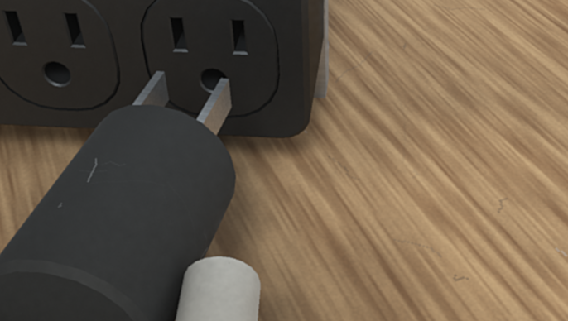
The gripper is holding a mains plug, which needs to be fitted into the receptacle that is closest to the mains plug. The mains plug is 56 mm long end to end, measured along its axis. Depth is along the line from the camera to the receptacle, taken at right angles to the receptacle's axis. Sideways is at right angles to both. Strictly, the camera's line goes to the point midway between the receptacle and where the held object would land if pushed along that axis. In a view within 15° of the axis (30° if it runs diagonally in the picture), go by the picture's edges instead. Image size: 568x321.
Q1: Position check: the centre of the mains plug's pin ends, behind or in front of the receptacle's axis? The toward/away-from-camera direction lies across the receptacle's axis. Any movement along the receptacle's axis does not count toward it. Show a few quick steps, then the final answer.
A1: Leading end at [198, 110], receptacle at [210, 57]
Gap along the axis ≈ 16.6 mm
Pushed straight in, it lands at [214, 64]
Its miss has a component of 5.6 px away from the viewer
Scale that way ≈ 3.92 px/mm
Offset = 5.6 / 3.92 = 1.4 mm
=> Behind

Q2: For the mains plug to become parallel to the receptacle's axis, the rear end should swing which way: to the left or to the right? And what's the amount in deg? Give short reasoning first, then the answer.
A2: Leading end at [198, 110]
50 mm back along its center line: [84, 298]
If it were straight, that would be at [126, 309]
The difference has a component of 42.7 px to the left
At about 7.03 px/mm, that's 42.7 / 7.03 = 6.1 mm
Its rear end leans asin(6.1 / 50) = 7° that way, so its leading end points to the right
=> Right, 7°

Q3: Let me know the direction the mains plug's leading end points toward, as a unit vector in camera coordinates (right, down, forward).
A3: [0.20, -0.63, 0.75]

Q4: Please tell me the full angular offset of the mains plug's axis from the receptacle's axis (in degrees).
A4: 7°
